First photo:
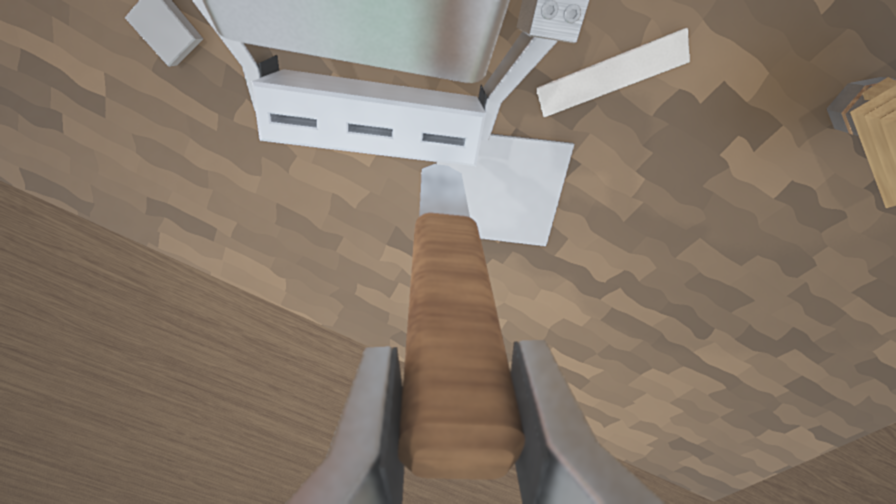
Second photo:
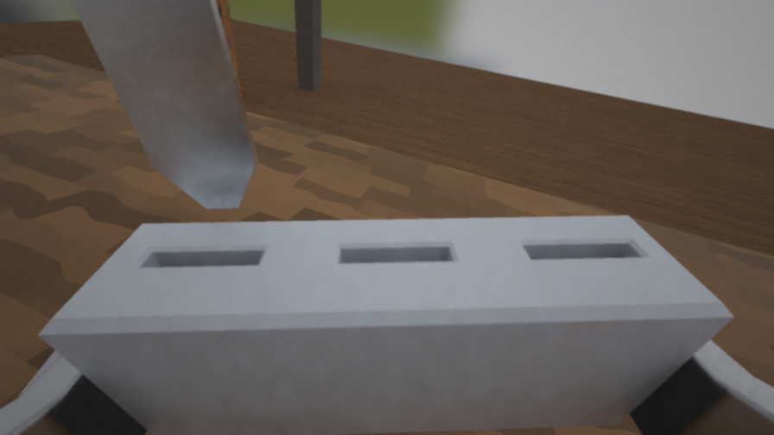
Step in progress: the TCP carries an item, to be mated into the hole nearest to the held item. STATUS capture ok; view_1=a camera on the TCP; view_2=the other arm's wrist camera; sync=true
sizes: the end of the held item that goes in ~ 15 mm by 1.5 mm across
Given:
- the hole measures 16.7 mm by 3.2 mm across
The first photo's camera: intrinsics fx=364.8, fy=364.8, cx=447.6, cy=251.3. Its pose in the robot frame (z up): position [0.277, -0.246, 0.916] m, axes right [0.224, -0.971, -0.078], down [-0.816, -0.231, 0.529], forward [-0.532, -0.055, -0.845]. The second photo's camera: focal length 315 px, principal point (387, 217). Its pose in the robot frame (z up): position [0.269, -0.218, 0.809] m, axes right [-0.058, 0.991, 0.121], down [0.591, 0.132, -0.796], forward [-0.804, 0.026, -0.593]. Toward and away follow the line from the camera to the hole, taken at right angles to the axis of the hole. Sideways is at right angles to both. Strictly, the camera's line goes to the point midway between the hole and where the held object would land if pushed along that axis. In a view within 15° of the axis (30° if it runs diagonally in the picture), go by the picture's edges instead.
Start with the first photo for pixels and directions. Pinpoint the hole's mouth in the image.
(443, 140)
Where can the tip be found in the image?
(441, 165)
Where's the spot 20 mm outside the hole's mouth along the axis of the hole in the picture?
(445, 157)
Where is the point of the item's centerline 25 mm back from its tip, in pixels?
(443, 191)
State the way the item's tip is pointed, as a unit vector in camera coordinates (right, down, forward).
[-0.04, -0.54, 0.84]
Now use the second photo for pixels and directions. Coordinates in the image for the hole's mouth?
(202, 255)
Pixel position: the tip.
(223, 207)
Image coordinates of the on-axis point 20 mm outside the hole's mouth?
(137, 120)
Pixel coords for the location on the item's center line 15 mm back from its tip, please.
(189, 117)
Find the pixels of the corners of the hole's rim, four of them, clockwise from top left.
(150, 249), (263, 247), (257, 262), (137, 264)
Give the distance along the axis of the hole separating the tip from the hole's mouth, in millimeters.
1.9
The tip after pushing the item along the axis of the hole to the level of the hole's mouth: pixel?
(226, 216)
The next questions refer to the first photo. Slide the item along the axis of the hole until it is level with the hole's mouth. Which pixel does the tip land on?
(441, 164)
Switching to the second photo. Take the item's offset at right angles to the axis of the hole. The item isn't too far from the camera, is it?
Yes, it is.
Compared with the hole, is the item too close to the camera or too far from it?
Too far
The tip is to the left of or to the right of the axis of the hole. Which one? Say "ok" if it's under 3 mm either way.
Right
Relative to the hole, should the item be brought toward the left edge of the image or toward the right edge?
It should be brought toward the left edge.
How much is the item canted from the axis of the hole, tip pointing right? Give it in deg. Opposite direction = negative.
0.0
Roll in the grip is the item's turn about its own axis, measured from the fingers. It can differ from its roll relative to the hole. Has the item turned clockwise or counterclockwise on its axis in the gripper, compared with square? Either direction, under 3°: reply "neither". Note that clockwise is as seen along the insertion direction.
Clockwise
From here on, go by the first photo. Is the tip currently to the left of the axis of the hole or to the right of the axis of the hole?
Left
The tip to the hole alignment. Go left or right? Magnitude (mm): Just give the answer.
1.9 mm right
